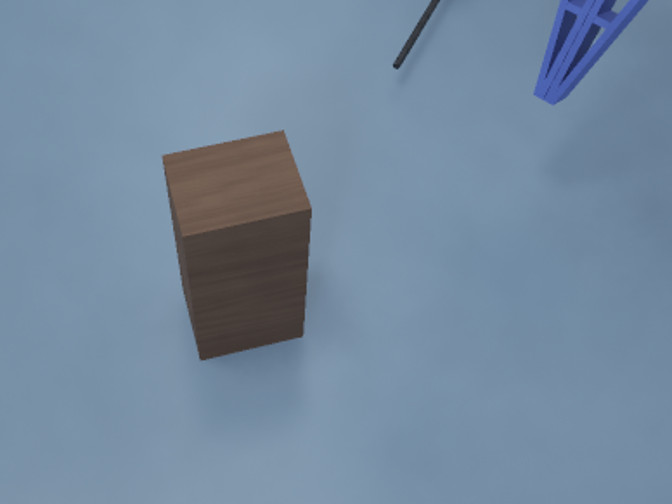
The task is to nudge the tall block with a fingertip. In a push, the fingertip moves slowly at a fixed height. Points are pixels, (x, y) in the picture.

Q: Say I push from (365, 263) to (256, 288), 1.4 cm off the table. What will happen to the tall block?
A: It slides along with almost no turn.
